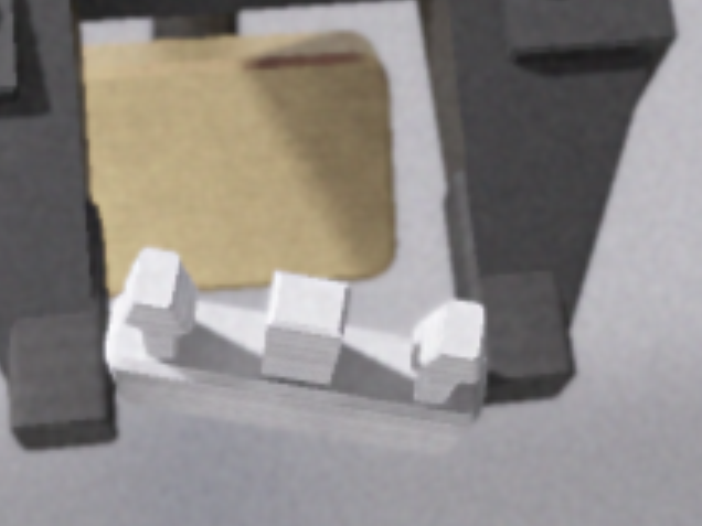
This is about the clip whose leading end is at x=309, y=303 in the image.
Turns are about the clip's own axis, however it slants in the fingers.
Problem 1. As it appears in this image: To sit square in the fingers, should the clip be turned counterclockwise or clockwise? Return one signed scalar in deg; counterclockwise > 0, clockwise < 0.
15.2
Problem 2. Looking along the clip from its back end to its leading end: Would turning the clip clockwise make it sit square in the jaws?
Yes
